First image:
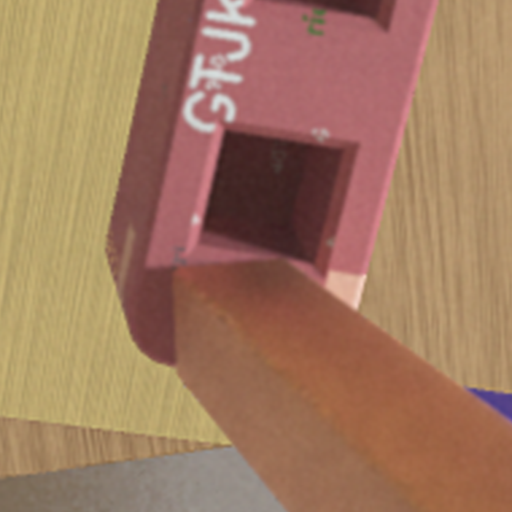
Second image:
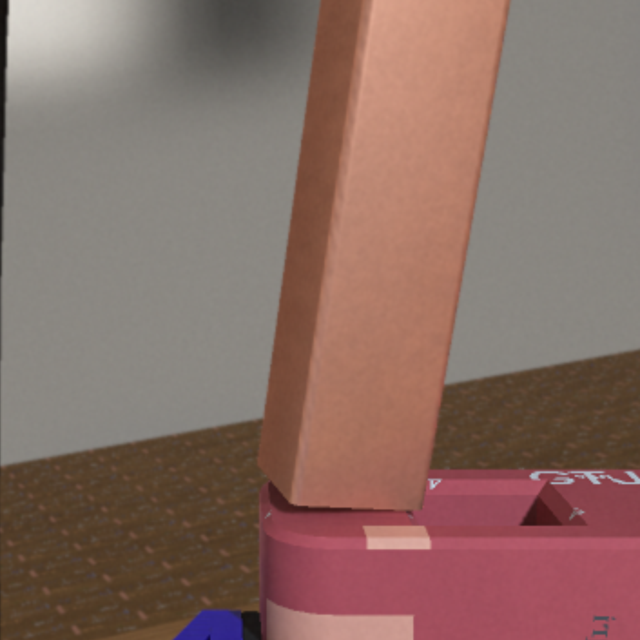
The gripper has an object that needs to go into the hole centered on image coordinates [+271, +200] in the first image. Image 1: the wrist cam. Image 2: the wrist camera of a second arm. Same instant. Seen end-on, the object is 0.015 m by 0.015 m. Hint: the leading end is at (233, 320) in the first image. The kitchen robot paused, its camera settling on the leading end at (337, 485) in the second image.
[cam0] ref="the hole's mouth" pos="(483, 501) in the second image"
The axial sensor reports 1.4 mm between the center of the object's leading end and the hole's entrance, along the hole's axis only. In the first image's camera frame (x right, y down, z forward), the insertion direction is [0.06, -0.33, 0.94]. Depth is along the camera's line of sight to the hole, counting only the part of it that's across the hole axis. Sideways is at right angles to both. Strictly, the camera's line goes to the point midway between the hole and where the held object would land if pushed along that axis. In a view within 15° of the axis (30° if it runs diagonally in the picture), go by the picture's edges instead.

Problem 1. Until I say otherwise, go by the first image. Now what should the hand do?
Tilt the object's rear end 6.2 deg left and 4.1 deg farther from the camera, pivoting on its leading end. Roll it 13.9 deg clockwise, as seen from its rear end. Shift the object 0.011 m right and 0.011 m closer to the camera. Then guide it straight in.
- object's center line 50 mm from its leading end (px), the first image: (335, 416)
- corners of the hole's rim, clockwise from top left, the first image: (224, 131), (346, 151), (317, 267), (197, 247)
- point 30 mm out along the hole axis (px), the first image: (315, 269)
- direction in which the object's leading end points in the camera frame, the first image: [0.01, -0.22, 0.98]
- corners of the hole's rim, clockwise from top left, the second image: (404, 483), (538, 483), (571, 521), (423, 521)
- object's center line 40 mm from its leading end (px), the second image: (394, 115)
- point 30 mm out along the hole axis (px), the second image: (496, 224)
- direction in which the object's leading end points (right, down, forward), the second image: [-0.12, 0.95, 0.27]
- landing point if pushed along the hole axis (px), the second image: (337, 497)
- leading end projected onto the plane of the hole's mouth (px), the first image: (231, 316)
